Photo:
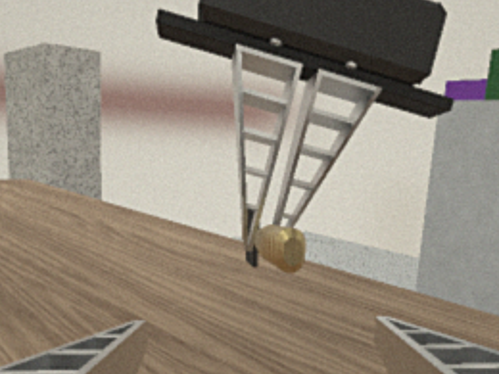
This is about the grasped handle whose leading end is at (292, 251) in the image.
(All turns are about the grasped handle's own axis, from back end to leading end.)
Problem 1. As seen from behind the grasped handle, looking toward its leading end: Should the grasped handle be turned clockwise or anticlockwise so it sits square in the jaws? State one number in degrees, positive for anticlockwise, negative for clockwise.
+12
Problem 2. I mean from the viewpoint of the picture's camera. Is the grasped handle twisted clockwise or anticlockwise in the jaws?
Anticlockwise
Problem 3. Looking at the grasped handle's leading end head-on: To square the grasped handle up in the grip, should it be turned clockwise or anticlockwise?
Clockwise
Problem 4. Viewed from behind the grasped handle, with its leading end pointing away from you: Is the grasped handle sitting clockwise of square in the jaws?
Yes
